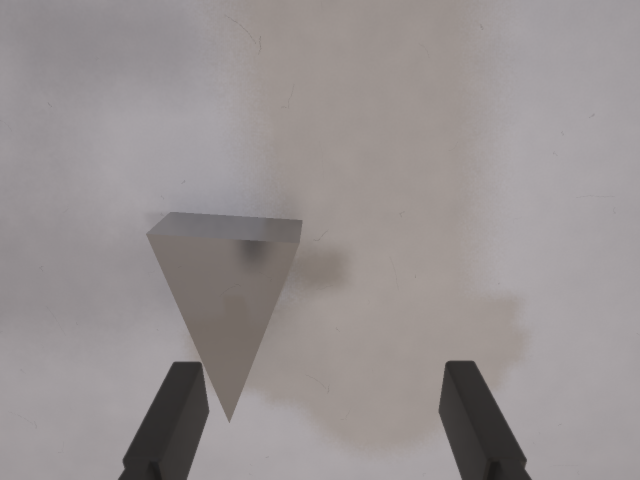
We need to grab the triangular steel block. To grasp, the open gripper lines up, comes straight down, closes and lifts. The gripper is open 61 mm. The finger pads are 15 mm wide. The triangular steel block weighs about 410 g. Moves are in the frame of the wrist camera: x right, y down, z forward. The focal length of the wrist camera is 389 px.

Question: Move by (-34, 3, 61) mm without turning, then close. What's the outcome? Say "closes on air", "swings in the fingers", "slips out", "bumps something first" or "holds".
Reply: holds

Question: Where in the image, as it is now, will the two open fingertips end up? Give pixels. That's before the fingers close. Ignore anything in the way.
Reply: (166, 338) and (313, 337)
